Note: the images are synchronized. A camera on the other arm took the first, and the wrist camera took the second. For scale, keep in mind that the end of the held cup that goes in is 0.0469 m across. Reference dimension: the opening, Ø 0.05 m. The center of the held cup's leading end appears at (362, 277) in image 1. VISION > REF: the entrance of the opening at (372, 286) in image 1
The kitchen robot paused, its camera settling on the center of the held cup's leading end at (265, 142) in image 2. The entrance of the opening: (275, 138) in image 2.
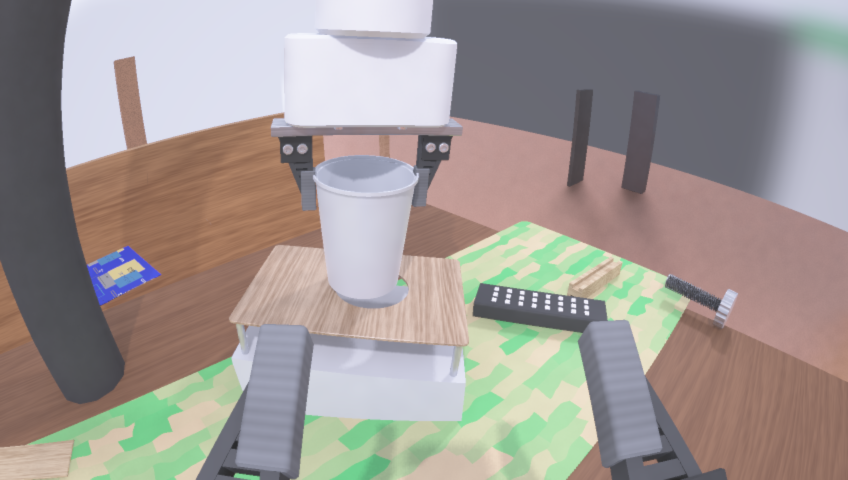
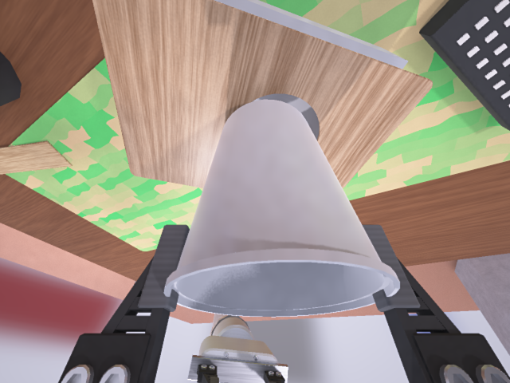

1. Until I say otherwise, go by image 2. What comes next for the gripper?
Swing the held cup's tail end 3 deg closer to the camera, pivoting on its tip. Shift the held cup 6 mm right and 3 mm farther from the camera. Then push it straight in.
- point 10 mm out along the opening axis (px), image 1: (372, 274)
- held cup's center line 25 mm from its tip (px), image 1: (363, 245)
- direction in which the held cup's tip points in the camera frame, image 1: [-0.07, 0.86, 0.51]
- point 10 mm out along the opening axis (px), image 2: (276, 148)
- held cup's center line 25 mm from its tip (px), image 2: (267, 175)
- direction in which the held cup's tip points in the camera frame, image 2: [0.00, -0.75, 0.66]
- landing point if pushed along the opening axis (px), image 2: (264, 135)
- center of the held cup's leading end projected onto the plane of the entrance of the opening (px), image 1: (362, 285)
